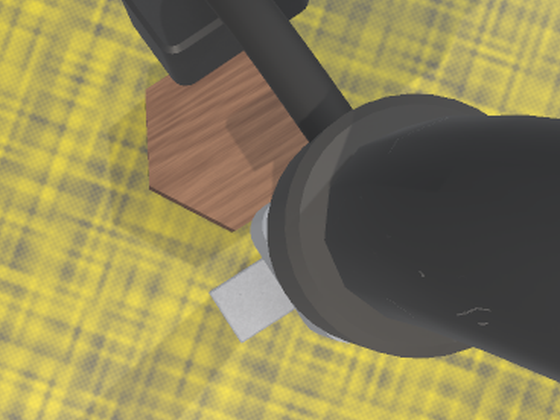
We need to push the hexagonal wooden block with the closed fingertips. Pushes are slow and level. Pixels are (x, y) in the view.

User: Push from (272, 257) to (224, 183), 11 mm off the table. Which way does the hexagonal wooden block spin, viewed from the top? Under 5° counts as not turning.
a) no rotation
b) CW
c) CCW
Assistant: b
